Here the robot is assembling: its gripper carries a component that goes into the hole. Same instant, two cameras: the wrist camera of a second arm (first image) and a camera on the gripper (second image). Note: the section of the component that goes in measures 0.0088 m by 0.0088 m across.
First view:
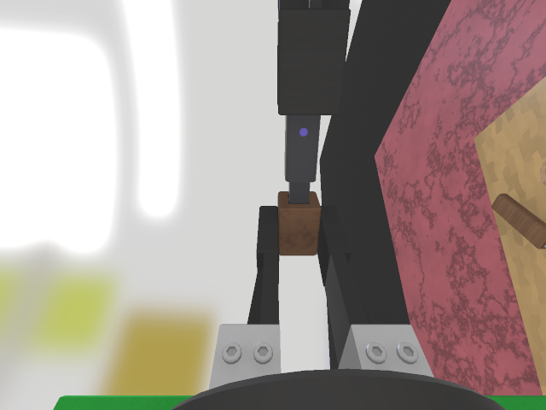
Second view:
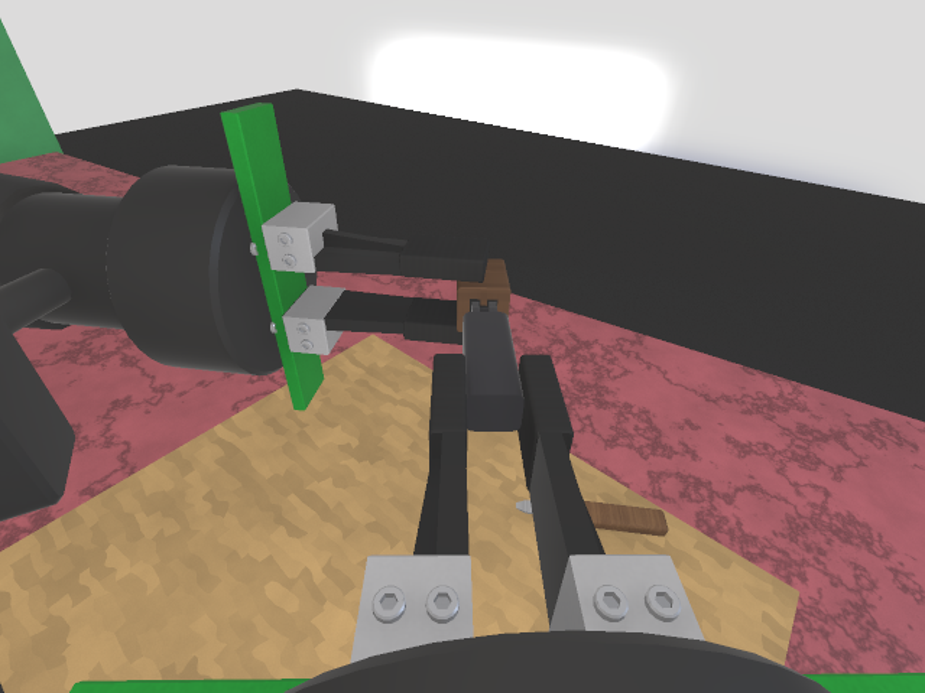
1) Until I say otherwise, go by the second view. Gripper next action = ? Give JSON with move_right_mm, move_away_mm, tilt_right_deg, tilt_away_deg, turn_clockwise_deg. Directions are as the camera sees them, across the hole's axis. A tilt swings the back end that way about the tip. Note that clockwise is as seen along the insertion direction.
{"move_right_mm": 0.0, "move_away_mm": 0.0, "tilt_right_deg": 0, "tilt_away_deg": 0, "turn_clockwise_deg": 0}
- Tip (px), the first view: (298, 199)
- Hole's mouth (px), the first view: (298, 199)
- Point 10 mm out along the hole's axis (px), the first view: (299, 179)
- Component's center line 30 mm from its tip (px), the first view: (301, 134)
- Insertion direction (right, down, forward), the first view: [0.00, 0.89, 0.45]
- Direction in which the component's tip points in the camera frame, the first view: [0.00, 0.89, 0.45]
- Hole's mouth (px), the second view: (483, 311)
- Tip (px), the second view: (483, 311)
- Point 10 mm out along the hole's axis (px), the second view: (484, 325)
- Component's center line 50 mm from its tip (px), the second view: (492, 402)
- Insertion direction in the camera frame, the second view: [-0.02, -0.57, 0.82]
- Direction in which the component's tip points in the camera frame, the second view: [-0.02, -0.57, 0.82]
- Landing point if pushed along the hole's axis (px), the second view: (483, 311)
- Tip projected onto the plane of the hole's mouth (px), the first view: (298, 199)
